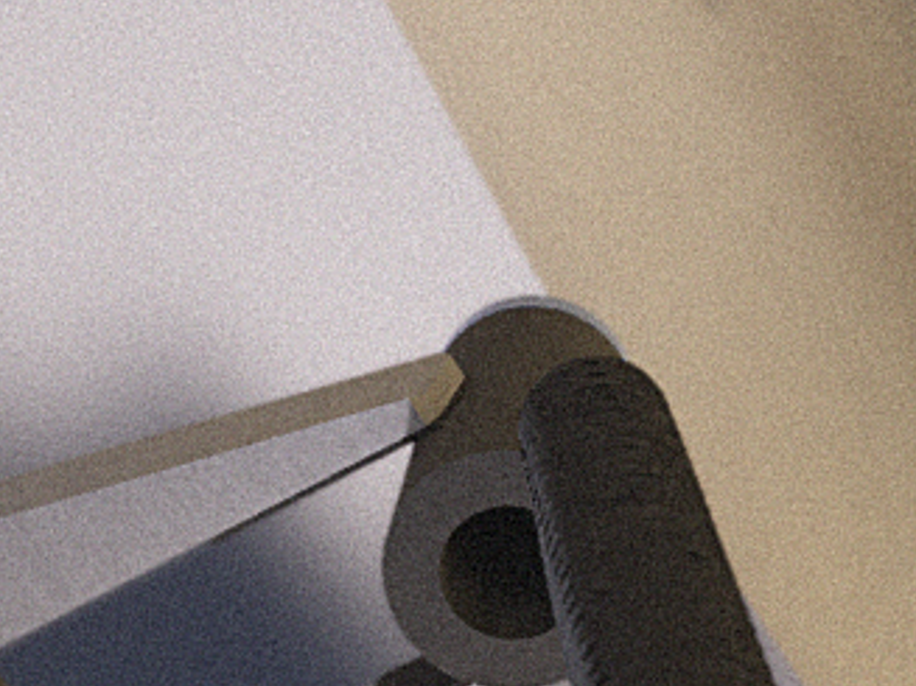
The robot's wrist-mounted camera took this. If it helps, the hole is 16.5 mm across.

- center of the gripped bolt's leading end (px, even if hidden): (594, 426)
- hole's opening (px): (510, 573)
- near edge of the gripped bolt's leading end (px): (603, 358)
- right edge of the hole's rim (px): (582, 582)
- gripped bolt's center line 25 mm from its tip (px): (626, 532)
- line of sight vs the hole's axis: 21.5°
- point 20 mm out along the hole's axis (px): (501, 642)
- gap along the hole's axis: 22.5 mm
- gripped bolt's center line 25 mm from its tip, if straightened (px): (590, 510)
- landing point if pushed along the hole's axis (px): (598, 364)
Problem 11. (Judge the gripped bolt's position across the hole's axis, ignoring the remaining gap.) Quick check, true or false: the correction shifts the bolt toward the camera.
False
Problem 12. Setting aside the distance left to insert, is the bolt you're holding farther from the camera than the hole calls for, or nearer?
Nearer
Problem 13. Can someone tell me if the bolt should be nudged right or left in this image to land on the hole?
It should be nudged left.
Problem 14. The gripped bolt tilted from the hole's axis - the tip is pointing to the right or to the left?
left
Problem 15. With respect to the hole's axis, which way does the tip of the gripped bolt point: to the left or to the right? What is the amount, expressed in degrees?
7.9° left
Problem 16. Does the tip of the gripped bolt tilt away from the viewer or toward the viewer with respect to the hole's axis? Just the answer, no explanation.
toward
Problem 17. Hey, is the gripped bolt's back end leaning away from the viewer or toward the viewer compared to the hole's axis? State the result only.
away
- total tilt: 9.0°
